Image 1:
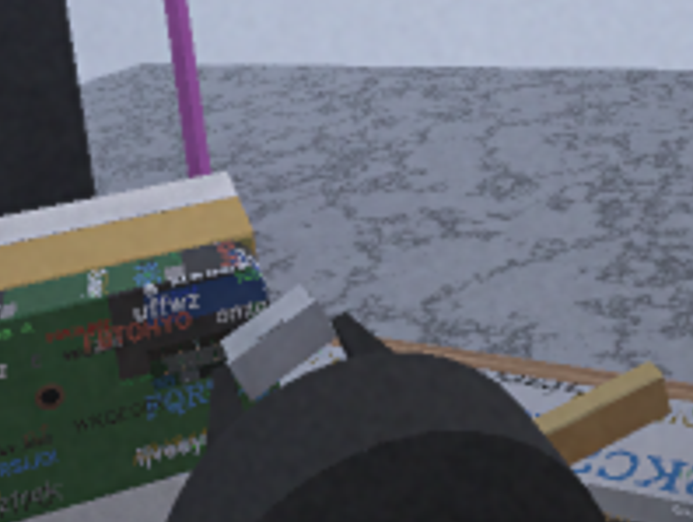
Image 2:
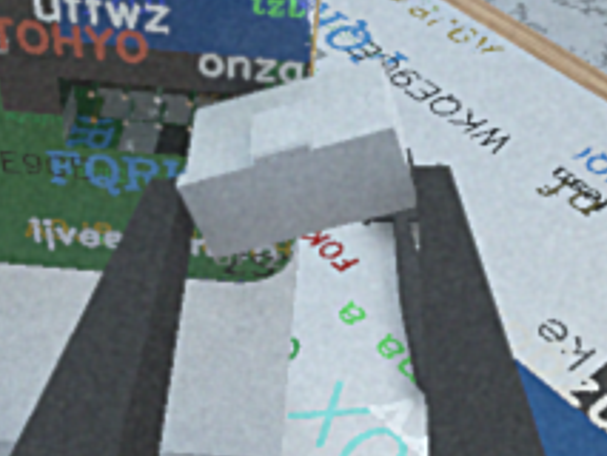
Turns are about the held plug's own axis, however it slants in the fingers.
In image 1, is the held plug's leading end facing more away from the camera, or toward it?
Away
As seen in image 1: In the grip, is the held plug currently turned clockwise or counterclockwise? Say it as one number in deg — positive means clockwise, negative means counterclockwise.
-13
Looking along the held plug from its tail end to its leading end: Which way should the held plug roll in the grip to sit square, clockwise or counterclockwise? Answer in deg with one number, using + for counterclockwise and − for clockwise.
-13
